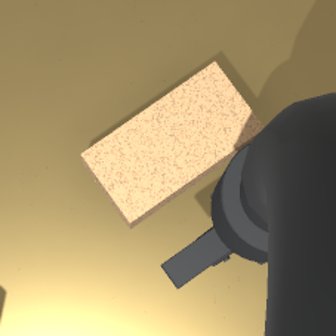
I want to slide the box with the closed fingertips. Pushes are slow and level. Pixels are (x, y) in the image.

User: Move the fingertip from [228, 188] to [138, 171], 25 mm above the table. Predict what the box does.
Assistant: It slides, and turns clockwise by about 25° (seen from above).
